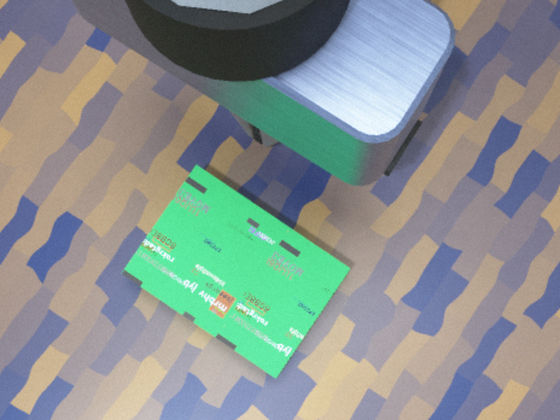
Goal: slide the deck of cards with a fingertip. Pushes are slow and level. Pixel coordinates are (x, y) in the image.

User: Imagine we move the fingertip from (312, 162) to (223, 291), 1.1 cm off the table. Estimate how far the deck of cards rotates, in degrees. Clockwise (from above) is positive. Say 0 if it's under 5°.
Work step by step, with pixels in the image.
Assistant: In the image, it goes mostly down.
The center of mass is at (237, 273).
The push's line passes through the center of mass.
Pushing down, through the center of mass, slides it with almost no turn.
Answer: 0
